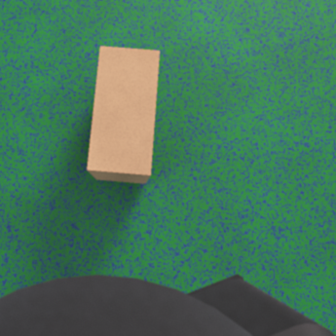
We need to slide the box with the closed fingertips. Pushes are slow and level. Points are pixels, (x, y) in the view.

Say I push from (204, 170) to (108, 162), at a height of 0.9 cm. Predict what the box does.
It slides, and turns clockwise by about 45° (seen from above).
